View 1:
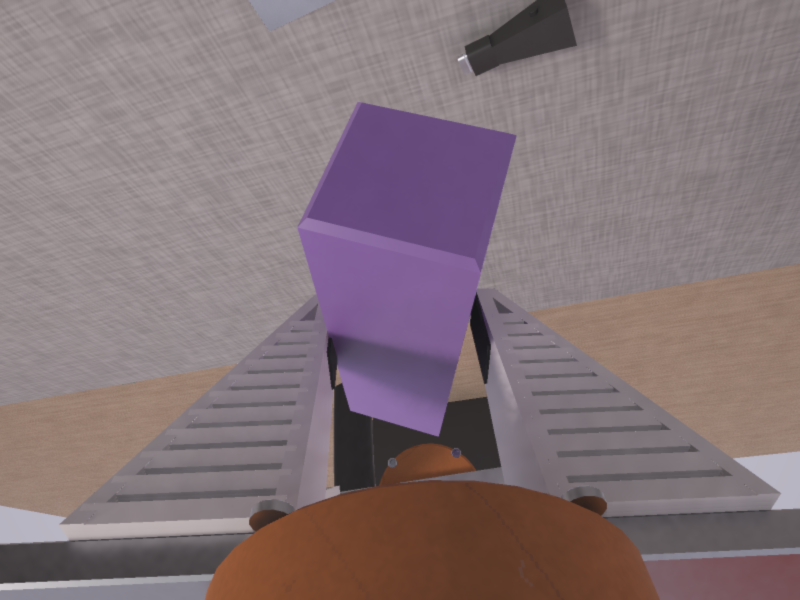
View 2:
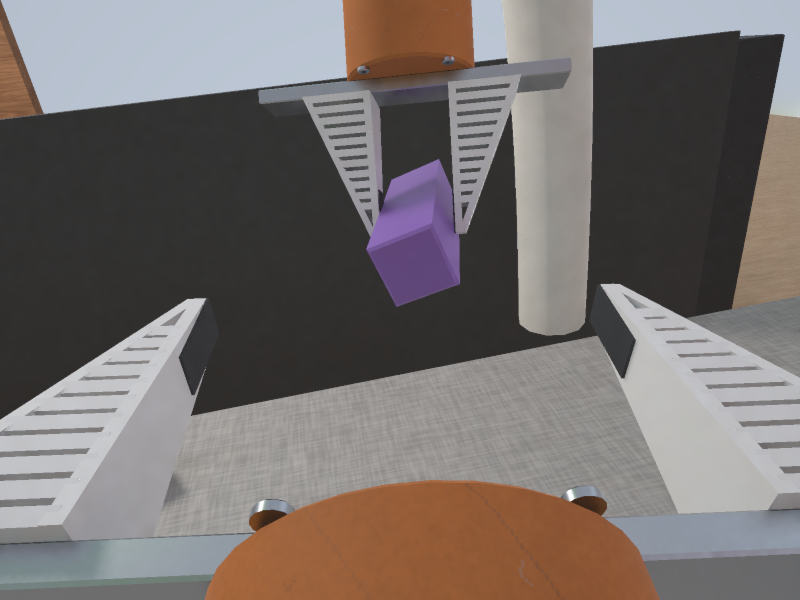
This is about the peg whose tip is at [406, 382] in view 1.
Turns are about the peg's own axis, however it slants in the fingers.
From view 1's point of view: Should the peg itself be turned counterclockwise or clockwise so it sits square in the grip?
Counterclockwise
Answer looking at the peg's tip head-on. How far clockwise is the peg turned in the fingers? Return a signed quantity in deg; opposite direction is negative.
-19
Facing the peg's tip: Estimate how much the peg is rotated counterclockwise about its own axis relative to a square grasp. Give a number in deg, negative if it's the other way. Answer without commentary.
19
